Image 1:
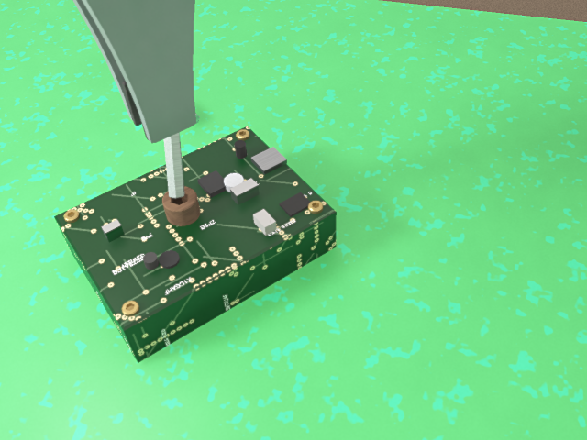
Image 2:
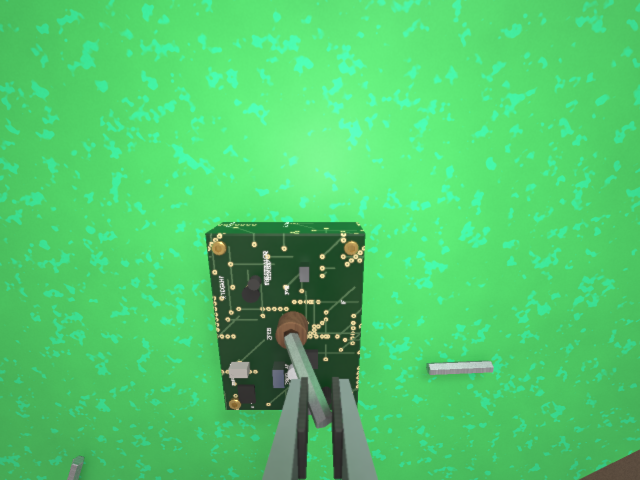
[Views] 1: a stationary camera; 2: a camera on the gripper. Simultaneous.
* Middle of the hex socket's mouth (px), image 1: [179, 197]
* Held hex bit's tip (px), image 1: [177, 196]
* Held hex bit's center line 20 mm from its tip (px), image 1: [172, 142]
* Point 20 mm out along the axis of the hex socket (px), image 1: [169, 157]
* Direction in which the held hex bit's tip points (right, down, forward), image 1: [0.02, 0.95, 0.32]
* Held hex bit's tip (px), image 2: [290, 337]
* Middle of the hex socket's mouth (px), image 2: [291, 336]
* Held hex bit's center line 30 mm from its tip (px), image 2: [320, 412]
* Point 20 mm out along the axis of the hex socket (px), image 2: [285, 373]
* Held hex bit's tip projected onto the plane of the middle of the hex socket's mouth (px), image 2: [291, 335]
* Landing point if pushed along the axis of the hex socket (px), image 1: [177, 198]
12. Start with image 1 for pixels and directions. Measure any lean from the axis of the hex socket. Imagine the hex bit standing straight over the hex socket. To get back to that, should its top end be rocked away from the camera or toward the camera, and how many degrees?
Toward the camera, 28 degrees.
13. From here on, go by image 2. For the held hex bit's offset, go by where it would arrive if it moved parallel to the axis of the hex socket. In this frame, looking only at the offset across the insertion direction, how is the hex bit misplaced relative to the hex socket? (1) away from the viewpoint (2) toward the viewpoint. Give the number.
2
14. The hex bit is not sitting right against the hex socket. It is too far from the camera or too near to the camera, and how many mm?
Too near to the camera, by 0.7 mm.
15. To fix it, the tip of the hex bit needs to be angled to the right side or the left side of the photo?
It needs to be angled to the right side.
